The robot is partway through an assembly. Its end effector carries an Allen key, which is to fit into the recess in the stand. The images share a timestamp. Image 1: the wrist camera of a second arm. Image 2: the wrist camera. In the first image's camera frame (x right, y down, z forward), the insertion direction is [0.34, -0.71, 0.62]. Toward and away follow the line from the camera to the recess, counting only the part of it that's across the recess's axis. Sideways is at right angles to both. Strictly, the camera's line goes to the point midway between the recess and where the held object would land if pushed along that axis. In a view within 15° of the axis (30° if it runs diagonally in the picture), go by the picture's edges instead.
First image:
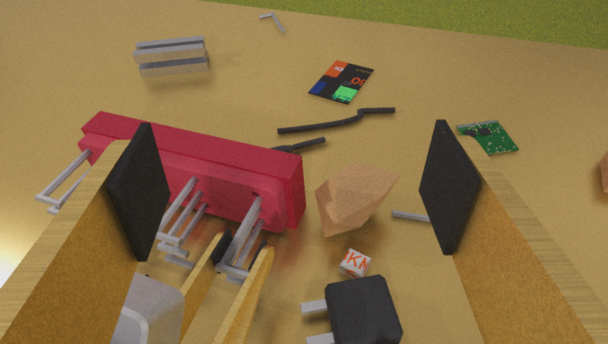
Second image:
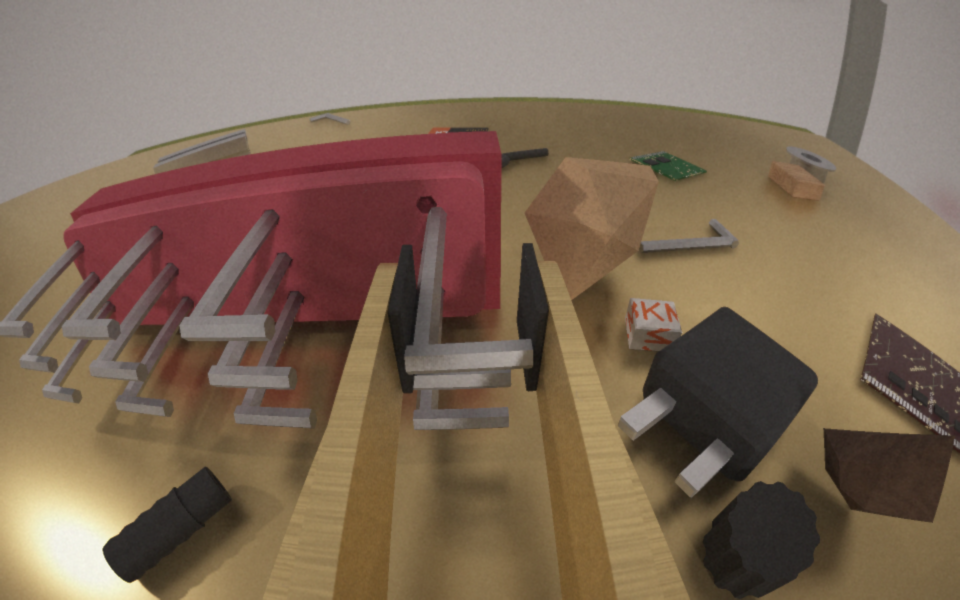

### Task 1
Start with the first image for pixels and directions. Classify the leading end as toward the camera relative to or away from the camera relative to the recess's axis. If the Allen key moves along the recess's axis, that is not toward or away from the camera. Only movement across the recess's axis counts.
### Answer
away

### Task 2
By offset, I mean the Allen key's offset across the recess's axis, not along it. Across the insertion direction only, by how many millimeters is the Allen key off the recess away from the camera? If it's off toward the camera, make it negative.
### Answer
+1.2 mm

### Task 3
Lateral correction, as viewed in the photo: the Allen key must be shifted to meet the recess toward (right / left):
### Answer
Left

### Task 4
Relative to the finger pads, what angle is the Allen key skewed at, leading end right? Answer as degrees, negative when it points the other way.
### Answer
0
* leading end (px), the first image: [259, 198]
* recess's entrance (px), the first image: [255, 194]
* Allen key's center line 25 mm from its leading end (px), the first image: [243, 226]
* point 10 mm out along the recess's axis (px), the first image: [249, 205]
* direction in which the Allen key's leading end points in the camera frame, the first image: [0.34, -0.71, 0.62]
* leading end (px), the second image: [437, 213]
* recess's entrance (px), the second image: [426, 205]
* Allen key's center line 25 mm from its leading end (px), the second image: [431, 262]
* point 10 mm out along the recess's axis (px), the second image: [423, 222]
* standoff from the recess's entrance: 0.2 mm
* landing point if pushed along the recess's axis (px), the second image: [437, 213]
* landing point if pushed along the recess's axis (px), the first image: [259, 198]
